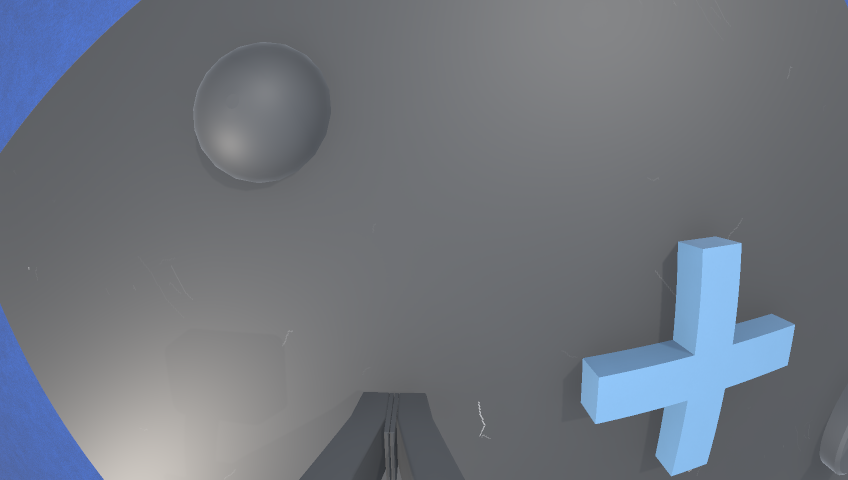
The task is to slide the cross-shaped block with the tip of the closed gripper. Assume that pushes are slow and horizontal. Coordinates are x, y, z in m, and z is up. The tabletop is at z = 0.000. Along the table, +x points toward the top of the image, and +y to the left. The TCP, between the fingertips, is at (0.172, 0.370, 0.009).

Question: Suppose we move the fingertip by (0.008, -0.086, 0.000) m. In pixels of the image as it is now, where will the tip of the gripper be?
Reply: (621, 386)

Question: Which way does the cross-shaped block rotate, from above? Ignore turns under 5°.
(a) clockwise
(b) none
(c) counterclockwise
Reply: b

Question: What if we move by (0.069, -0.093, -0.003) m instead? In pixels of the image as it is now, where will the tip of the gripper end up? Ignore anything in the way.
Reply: (653, 227)
